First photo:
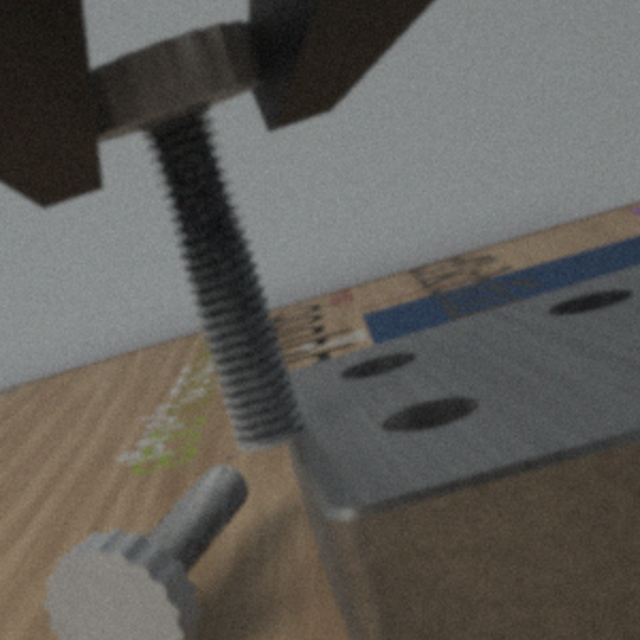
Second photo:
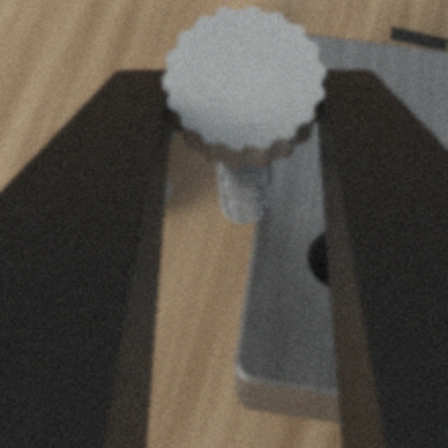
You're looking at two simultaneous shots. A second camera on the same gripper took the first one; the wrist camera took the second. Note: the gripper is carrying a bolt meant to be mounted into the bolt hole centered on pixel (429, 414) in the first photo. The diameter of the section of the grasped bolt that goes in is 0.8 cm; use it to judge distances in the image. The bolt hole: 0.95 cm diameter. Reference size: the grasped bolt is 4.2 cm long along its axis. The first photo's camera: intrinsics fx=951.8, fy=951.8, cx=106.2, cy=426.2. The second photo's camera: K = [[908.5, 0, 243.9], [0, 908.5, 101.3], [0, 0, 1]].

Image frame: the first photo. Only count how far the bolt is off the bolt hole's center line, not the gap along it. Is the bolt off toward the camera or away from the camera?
away from the camera

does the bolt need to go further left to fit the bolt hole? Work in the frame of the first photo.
no

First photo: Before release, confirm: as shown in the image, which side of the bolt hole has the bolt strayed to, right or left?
Left
